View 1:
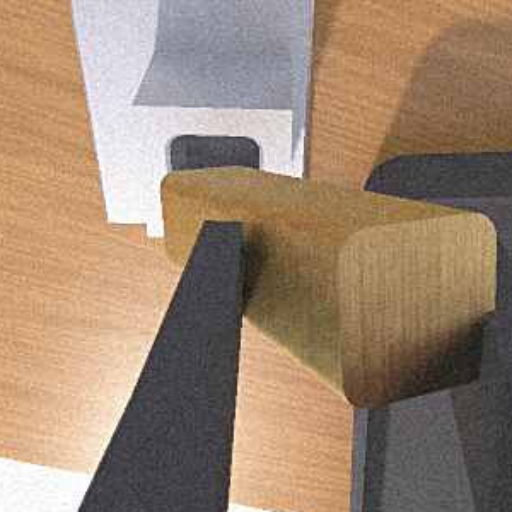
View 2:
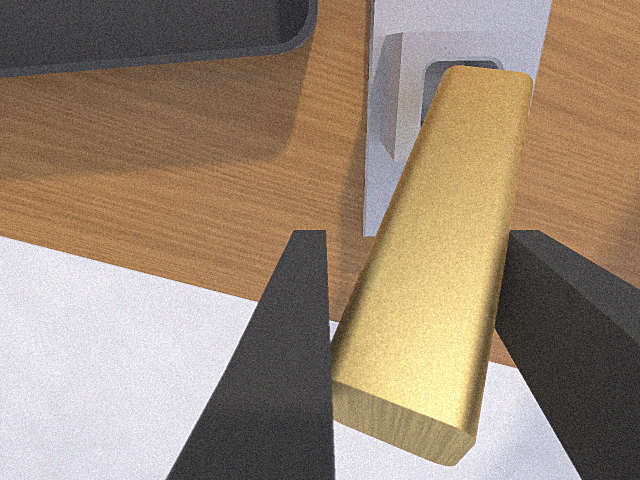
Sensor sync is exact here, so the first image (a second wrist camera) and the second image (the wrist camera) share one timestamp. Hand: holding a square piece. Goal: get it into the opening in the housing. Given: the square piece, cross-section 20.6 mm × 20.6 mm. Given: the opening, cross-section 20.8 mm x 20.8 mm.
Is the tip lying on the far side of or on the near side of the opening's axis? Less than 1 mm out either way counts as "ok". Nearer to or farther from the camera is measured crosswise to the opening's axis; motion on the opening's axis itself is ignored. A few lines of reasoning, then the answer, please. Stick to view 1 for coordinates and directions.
View 1: tip at (209, 215), opening at (215, 177)
View 2: tip at (479, 107), opening at (459, 100)
Let g be the gap along the axis, d the offset away from view 1's camera, and s the offset to the right in view 1
s ≈ 0.0 mm
In view 1 it looks 8.4 mm out along the axis: 0.52 g + 0.85 d = 8.4
In view 2 it looks 0.0 mm across the axis (down is positive): -0.99 d + 0.16 s = 0.0
Solving: g = 16.2 mm, d = 0.0 mm
=> ok
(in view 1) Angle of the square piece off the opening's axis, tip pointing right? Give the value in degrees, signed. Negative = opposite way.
-18
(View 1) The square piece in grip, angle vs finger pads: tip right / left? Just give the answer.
left
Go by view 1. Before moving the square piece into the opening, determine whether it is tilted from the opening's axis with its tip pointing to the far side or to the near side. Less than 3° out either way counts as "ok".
far side
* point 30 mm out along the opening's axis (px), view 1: (202, 255)
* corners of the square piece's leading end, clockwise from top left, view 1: (157, 172), (250, 164), (256, 255), (167, 268)
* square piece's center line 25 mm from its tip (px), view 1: (249, 233)
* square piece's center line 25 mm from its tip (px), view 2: (461, 171)
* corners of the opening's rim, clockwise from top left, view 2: (427, 61), (502, 60), (489, 136), (419, 137)
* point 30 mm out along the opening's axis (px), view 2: (502, 116)
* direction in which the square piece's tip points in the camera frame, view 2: [0.39, -0.74, 0.56]
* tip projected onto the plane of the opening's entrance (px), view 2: (459, 100)
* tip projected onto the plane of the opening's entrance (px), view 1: (215, 177)
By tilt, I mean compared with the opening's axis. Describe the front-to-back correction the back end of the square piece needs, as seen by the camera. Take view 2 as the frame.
Leaning away from the camera
